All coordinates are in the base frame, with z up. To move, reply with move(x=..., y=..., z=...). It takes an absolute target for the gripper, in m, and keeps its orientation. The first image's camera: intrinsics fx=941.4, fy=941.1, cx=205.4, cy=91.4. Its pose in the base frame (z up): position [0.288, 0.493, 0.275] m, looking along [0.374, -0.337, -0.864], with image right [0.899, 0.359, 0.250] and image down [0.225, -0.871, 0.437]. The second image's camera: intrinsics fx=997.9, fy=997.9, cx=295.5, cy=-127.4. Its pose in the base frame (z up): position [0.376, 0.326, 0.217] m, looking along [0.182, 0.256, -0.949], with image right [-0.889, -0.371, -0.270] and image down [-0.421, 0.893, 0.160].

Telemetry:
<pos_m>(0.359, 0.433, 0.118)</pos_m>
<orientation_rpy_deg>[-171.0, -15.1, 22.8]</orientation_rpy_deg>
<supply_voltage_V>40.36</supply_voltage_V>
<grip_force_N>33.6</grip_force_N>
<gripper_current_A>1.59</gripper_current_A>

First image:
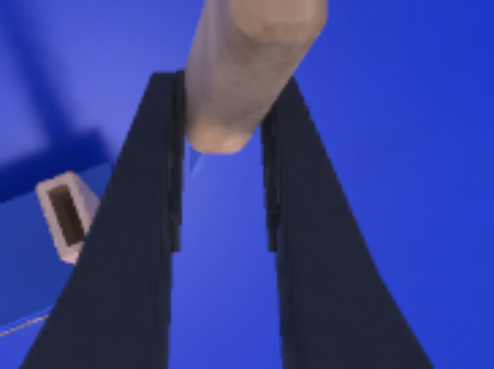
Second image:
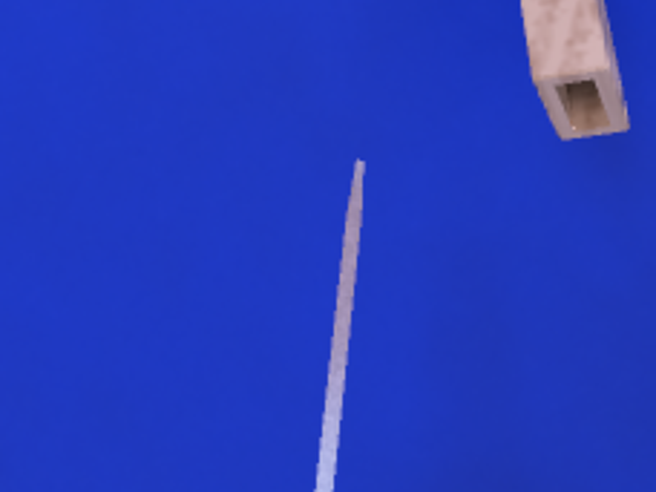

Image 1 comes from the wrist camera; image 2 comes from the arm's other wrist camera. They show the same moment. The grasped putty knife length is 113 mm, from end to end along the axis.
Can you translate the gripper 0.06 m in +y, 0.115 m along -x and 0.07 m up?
move(x=0.244, y=0.493, z=0.188)
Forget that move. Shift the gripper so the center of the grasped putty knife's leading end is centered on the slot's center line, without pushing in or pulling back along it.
move(x=0.333, y=0.411, z=0.119)
